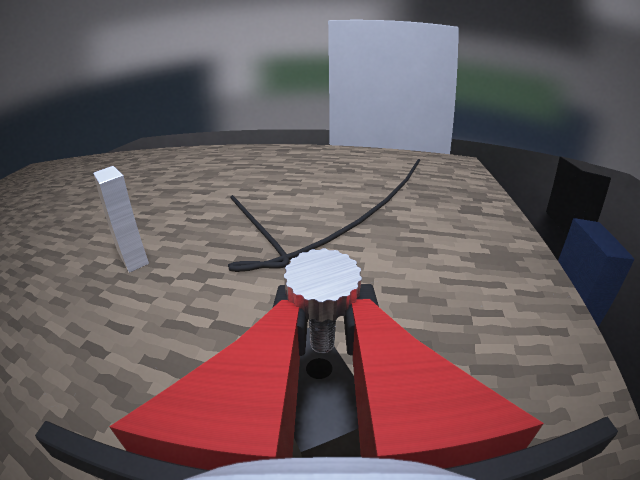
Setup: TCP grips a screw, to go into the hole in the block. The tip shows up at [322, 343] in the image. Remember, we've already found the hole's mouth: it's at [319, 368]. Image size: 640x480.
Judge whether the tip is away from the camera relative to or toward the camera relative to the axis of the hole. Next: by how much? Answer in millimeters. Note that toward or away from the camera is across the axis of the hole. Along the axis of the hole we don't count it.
2.7 mm away

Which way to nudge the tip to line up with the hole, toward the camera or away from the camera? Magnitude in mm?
2.7 mm toward

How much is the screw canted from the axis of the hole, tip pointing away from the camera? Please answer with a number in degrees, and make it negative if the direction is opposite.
6

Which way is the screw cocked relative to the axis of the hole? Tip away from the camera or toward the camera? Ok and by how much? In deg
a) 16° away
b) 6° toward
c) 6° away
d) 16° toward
c

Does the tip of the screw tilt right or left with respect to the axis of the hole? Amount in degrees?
1° left

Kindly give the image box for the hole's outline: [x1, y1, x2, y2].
[305, 358, 332, 379]

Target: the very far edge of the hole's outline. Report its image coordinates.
[319, 358]

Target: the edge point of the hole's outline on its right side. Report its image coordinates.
[332, 368]

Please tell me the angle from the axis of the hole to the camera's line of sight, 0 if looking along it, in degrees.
36

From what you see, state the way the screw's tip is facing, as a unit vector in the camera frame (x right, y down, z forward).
[0.00, 0.80, 0.60]

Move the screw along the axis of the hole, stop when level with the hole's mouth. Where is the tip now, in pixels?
[322, 363]

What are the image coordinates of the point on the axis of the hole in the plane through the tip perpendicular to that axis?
[318, 348]
